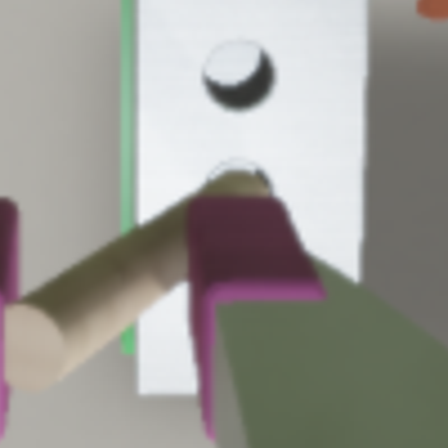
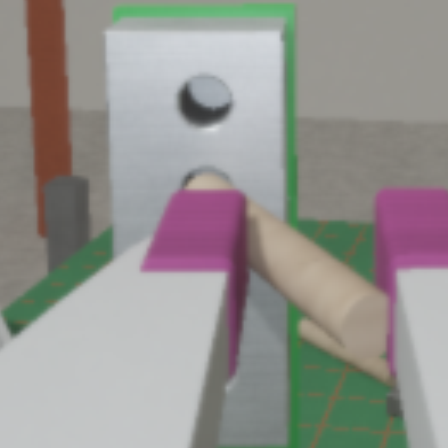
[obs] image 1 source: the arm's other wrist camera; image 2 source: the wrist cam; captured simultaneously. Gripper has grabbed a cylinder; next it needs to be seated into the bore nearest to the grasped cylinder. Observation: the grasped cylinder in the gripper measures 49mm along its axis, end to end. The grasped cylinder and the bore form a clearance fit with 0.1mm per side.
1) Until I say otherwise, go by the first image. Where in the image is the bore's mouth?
(238, 194)
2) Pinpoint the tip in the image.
(239, 198)
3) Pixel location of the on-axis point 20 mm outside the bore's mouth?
(258, 252)
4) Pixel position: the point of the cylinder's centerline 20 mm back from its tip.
(167, 249)
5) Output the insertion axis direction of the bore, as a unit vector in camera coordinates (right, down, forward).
[-0.02, -0.20, 0.98]
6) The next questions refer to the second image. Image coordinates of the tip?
(206, 197)
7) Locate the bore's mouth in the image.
(207, 194)
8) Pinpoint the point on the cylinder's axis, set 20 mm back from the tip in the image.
(262, 241)
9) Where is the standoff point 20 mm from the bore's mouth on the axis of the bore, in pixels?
(192, 239)
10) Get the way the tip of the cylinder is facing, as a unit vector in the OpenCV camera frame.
[-0.44, -0.19, 0.88]
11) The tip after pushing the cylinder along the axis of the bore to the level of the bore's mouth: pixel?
(207, 194)
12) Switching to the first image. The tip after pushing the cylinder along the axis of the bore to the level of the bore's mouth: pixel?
(238, 194)
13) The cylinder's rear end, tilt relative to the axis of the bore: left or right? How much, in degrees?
23° left
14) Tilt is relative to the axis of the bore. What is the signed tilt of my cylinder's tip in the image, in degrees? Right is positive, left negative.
23°
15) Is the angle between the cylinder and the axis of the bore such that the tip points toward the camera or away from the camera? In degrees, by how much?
9° away
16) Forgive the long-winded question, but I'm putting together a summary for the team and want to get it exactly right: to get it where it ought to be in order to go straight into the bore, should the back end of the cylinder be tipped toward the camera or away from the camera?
Away
